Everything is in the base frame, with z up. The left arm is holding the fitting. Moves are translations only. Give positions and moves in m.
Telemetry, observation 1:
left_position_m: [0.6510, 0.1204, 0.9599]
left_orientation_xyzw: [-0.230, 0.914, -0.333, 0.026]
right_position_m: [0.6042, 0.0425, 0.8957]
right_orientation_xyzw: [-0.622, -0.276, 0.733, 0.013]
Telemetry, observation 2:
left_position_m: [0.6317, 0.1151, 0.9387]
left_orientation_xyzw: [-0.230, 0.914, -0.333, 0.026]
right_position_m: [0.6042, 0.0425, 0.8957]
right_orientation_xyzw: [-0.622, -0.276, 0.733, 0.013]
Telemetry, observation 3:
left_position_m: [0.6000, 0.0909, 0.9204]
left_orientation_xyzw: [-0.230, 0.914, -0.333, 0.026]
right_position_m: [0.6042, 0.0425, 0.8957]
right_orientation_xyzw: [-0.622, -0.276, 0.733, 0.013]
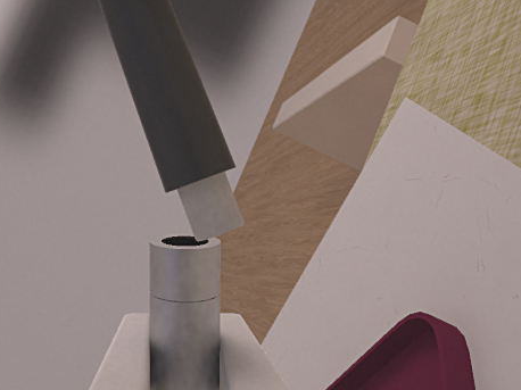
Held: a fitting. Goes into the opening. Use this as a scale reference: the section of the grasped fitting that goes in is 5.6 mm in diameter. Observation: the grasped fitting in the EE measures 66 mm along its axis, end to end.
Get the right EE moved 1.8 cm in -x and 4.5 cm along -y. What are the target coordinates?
[0.5862, -0.0025, 0.8957]
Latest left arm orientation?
[-0.230, 0.914, -0.333, 0.026]
